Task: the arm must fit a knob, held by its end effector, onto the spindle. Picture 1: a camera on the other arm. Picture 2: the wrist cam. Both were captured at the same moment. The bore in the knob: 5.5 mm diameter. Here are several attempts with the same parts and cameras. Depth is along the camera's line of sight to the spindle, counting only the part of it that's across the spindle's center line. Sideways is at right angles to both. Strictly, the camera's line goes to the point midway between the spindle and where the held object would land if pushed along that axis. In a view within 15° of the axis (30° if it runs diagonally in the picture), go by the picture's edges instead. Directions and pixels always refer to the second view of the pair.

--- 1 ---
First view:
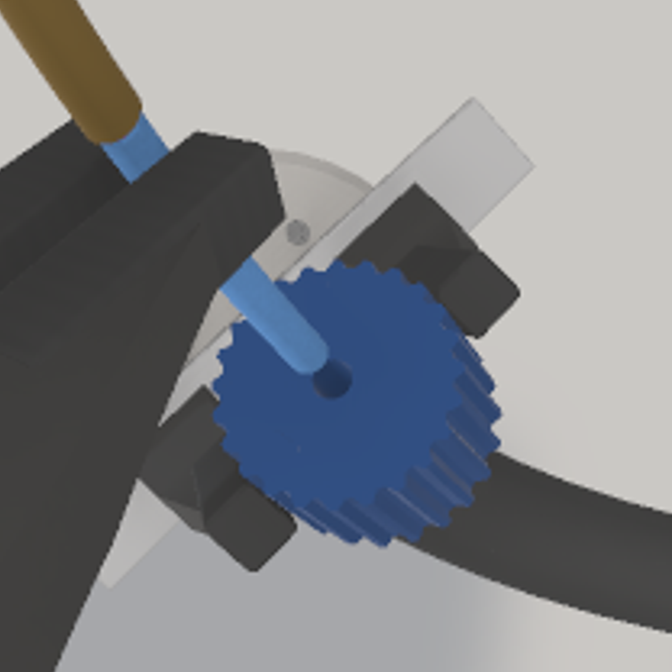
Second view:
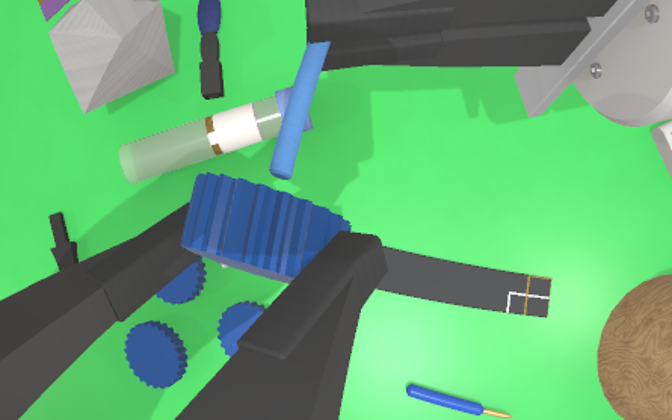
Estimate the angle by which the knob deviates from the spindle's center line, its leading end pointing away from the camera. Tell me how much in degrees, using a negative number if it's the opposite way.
0

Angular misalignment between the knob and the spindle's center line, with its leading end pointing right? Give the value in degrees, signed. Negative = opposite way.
0

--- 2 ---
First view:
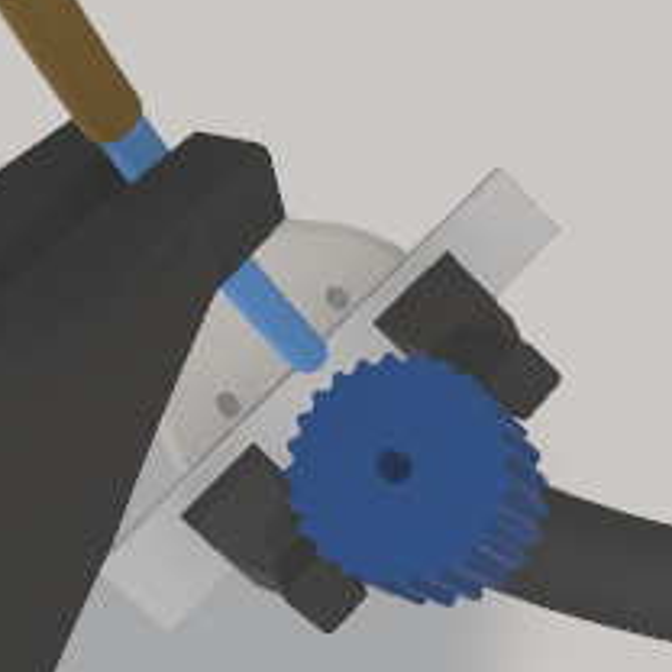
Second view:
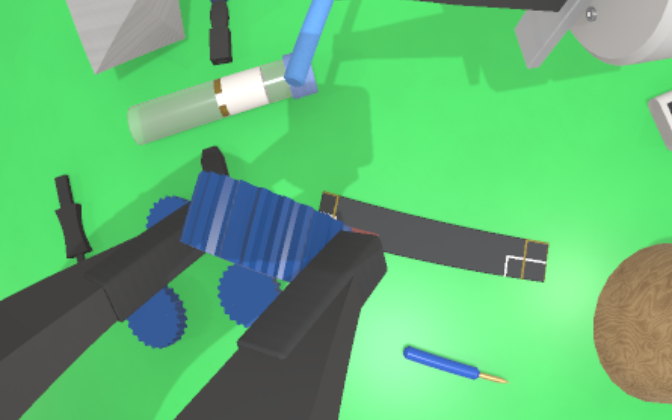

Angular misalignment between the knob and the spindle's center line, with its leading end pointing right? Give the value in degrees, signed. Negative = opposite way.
3

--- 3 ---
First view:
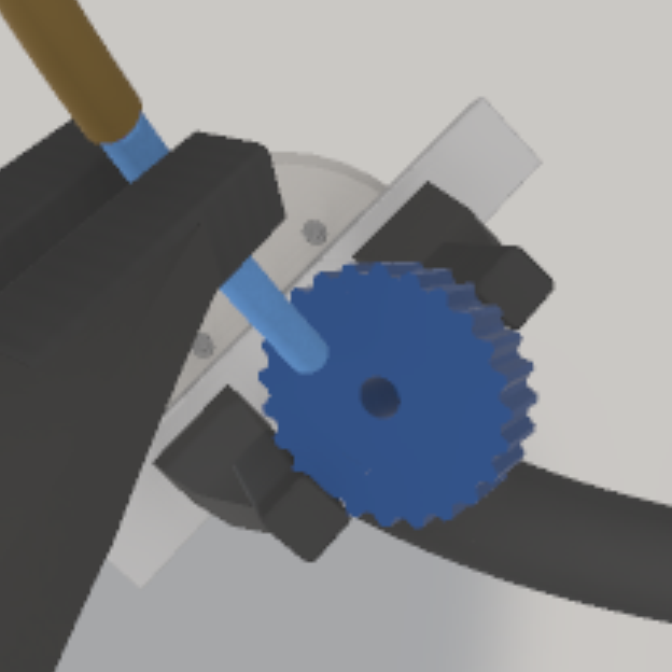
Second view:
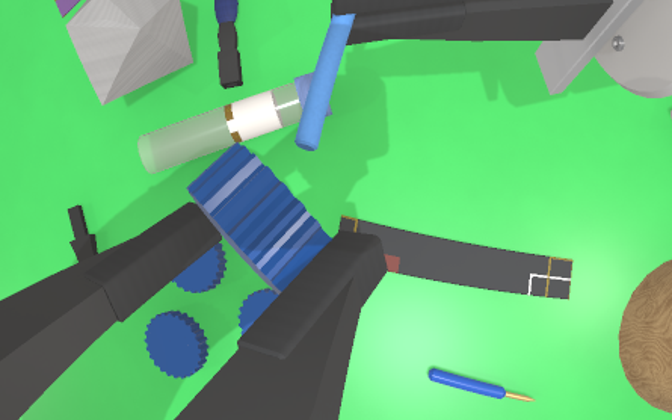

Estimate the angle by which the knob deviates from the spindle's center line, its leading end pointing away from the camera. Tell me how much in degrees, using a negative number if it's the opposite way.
2

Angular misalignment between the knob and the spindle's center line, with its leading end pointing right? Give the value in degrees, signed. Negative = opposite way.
32
